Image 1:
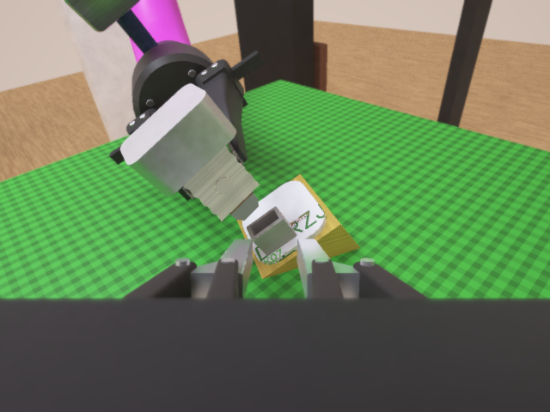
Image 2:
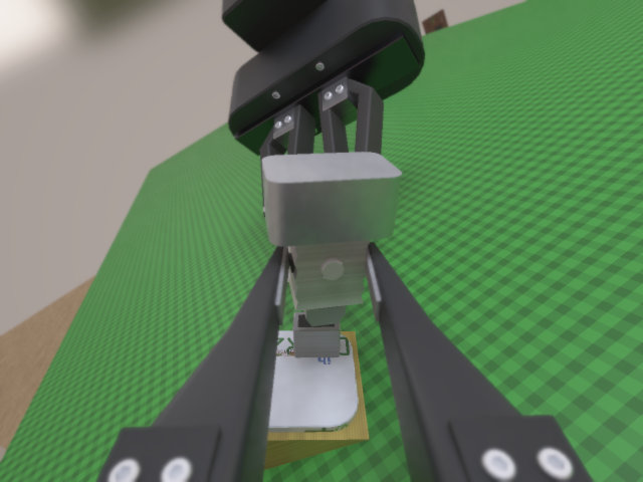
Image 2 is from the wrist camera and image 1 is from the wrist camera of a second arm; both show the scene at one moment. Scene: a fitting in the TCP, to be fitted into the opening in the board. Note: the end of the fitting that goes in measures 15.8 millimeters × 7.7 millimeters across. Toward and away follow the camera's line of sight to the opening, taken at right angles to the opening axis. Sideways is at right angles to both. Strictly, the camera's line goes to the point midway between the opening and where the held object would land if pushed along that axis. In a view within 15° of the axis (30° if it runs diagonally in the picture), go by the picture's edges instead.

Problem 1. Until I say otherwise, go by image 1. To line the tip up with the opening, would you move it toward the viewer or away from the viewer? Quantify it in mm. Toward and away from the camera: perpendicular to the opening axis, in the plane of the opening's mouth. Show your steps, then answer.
Image 1: tip at (249, 211), opening at (263, 222)
Image 2: tip at (323, 320), opening at (316, 320)
Let g be the gap along the axis, d the offset away from image 1's camera, and s the offset to the right in image 1
s ≈ -1.8 mm
In image 1 it looks 9.6 mm out along the axis: 0.76 g + 0.65 d = 9.6
In image 2 it looks -0.2 mm out along the axis: 0.74 g - 0.67 d - 0.1 s = -0.2
Solving: g = 6.2 mm, d = 7.5 mm
Answer: Toward, 7.5 mm
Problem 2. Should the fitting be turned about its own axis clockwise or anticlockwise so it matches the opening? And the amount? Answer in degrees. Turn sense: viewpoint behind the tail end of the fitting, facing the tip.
Clockwise, 11°
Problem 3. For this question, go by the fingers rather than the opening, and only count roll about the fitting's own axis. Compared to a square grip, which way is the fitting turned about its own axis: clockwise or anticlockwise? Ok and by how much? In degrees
Anticlockwise, 11°
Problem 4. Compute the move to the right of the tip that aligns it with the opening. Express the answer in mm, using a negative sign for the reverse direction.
1.8
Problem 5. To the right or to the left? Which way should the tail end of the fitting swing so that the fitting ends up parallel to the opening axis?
Right
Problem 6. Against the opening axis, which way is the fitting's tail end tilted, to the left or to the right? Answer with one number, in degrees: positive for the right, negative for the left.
-2
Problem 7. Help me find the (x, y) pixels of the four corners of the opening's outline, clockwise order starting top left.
(249, 226), (273, 209), (279, 218), (253, 236)
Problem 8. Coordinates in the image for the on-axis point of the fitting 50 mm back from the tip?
(186, 147)
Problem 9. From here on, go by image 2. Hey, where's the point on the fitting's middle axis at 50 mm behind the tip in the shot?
(327, 210)
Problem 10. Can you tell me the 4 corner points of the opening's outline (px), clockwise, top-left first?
(298, 314), (334, 314), (335, 326), (297, 327)
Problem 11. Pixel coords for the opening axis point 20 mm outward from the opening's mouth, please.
(315, 283)
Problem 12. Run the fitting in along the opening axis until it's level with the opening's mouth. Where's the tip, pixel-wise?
(323, 332)
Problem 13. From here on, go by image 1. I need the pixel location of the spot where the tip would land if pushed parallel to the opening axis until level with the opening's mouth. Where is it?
(255, 218)
